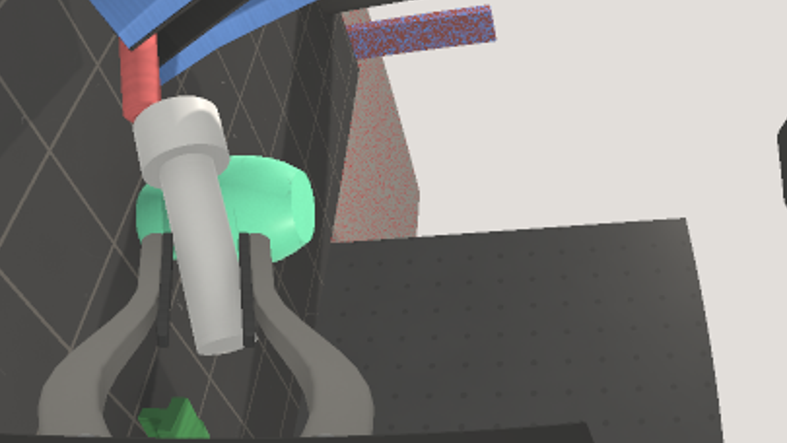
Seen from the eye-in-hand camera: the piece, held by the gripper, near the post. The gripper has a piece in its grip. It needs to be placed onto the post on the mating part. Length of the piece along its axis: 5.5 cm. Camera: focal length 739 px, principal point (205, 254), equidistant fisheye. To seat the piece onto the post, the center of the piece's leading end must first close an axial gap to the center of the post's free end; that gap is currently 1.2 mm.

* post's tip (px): (143, 119)
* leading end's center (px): (175, 120)
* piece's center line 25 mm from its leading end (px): (197, 215)
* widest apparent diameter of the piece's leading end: 86 px
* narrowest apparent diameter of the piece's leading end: 45 px
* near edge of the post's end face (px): (142, 113)
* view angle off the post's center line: 58°
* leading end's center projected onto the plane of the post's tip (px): (175, 116)
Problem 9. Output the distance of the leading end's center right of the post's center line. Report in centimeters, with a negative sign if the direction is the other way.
0.75
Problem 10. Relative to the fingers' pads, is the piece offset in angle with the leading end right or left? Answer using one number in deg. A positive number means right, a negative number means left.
-12
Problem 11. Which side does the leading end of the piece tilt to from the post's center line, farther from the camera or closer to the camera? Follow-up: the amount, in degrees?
1° farther
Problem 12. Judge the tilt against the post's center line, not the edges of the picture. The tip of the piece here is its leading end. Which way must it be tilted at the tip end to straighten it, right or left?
right
